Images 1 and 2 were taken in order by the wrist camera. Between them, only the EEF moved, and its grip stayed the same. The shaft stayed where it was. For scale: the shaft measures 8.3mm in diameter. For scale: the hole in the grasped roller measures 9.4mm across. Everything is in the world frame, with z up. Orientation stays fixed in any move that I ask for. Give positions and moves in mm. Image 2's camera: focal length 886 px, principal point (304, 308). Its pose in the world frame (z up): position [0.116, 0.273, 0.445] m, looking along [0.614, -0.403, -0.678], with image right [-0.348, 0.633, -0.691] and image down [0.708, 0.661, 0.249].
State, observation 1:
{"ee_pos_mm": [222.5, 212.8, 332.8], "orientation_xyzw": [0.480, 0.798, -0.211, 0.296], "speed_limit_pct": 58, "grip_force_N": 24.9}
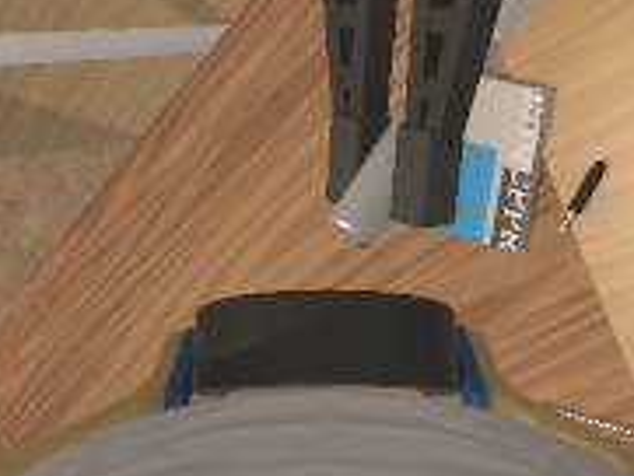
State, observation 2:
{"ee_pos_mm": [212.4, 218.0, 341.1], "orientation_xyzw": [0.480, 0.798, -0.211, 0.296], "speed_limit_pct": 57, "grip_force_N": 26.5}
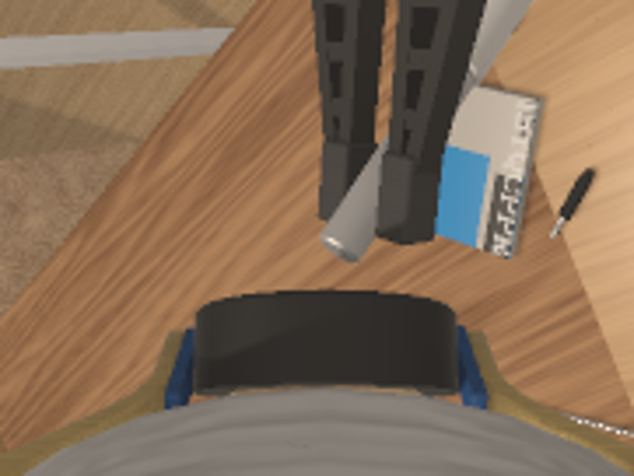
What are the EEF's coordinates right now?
[212.4, 218.0, 341.1]
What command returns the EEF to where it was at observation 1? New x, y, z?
[222.5, 212.8, 332.8]
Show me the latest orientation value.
[0.480, 0.798, -0.211, 0.296]
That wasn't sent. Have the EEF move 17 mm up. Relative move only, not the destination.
[0.0, 0.0, 17.0]
